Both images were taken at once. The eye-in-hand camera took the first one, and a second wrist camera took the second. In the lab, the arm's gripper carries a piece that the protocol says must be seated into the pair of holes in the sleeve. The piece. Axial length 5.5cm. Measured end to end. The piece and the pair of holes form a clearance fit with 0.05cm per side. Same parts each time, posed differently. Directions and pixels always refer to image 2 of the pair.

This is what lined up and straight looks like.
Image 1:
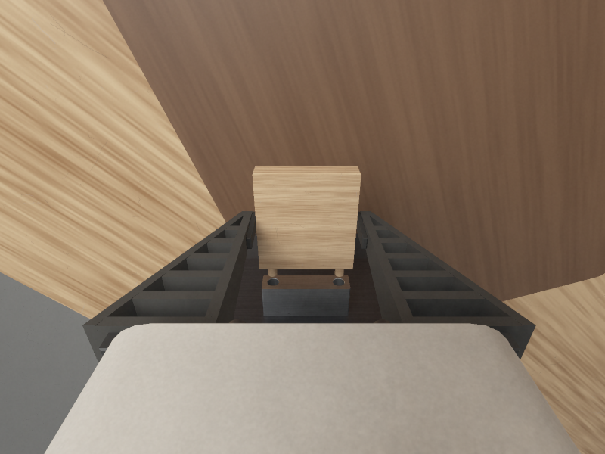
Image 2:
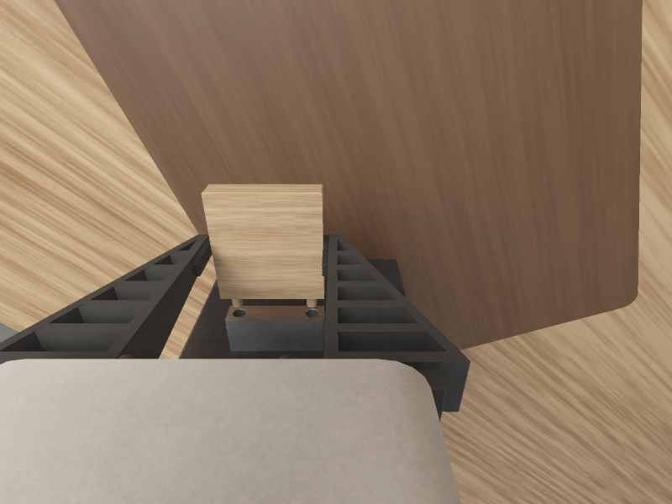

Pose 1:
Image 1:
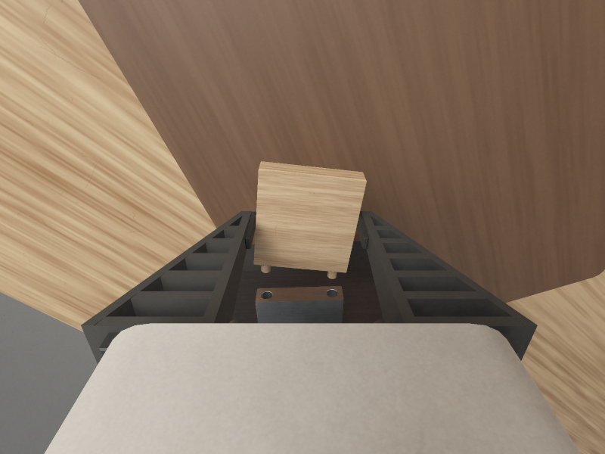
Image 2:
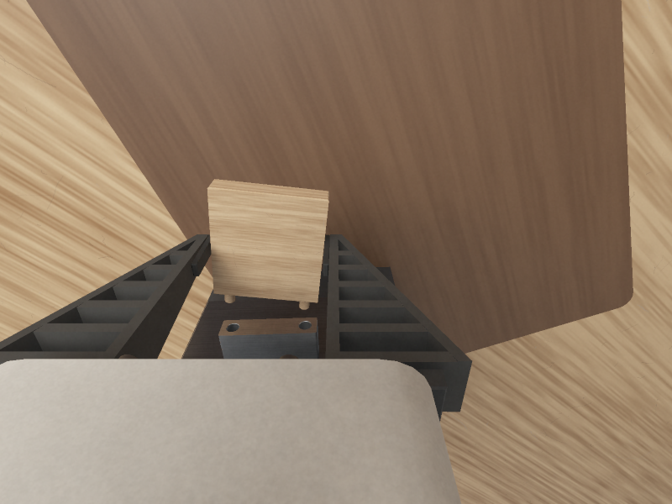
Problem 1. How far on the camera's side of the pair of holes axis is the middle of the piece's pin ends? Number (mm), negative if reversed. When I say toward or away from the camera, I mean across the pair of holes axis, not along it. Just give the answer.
-2.6
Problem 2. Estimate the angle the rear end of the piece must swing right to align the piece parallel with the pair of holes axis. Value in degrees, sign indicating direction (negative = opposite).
-7
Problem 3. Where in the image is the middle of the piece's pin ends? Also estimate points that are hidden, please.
[267, 304]
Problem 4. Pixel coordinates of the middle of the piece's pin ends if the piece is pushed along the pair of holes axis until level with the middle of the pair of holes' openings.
[269, 322]
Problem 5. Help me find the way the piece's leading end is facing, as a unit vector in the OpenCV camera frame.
[-0.11, 0.85, 0.51]

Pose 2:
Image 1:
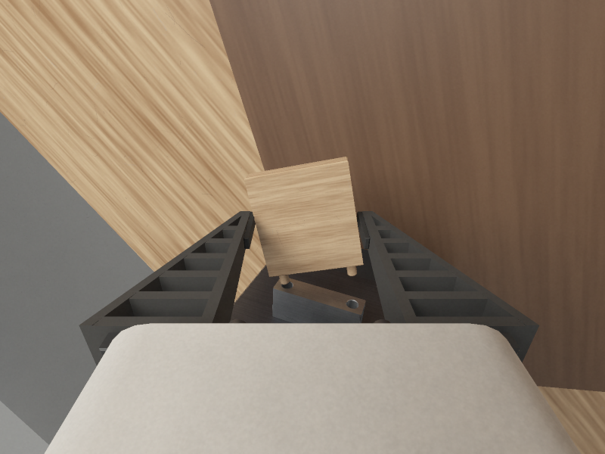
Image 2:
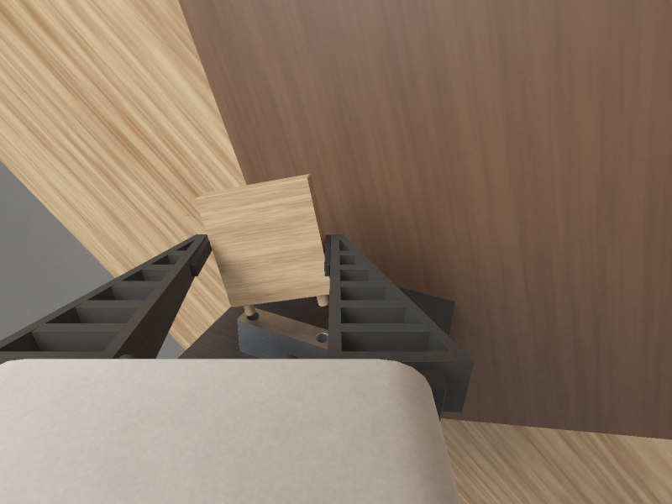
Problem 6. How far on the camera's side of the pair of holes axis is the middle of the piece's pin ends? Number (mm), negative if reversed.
-4.9
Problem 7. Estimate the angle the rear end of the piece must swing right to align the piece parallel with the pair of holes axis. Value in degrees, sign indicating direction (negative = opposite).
+14
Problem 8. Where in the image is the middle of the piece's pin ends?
[287, 309]
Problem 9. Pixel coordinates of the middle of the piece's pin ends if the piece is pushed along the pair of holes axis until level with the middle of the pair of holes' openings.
[287, 319]
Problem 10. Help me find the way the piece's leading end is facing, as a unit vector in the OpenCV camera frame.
[0.19, 0.91, 0.36]

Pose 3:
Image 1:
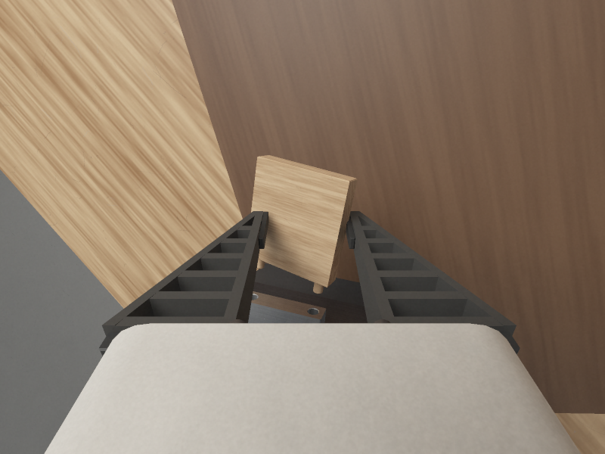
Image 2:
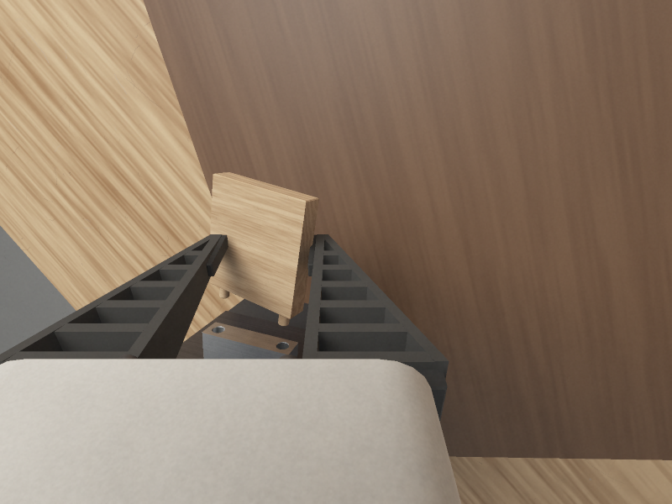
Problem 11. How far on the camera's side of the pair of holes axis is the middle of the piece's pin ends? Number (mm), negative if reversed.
+3.5
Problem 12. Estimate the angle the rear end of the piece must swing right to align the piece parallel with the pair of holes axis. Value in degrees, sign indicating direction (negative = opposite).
-5
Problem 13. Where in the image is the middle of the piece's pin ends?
[252, 310]
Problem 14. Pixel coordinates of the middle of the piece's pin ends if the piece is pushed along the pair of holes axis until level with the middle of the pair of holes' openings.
[252, 341]
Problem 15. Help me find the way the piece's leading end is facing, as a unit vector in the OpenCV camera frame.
[-0.16, 0.92, 0.35]

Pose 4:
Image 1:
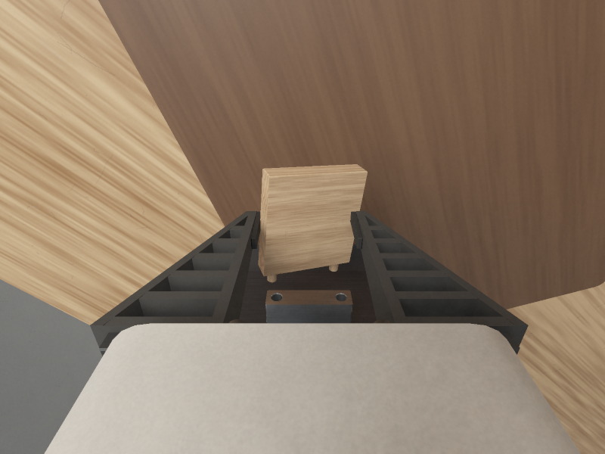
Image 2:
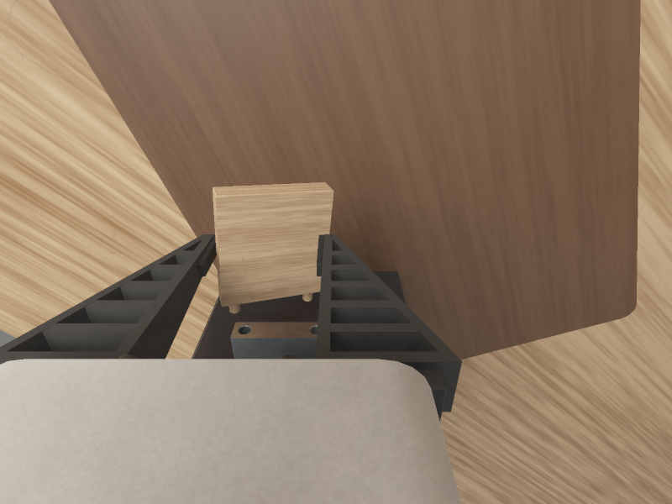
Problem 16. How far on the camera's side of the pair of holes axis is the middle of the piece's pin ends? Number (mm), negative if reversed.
-1.7
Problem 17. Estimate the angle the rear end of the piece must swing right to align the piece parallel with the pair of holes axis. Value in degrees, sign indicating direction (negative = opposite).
-6
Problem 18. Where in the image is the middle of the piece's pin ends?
[272, 305]
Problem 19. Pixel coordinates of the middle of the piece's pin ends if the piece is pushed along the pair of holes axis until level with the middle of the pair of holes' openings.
[274, 328]
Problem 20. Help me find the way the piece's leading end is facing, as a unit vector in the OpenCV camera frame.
[-0.10, 0.86, 0.49]
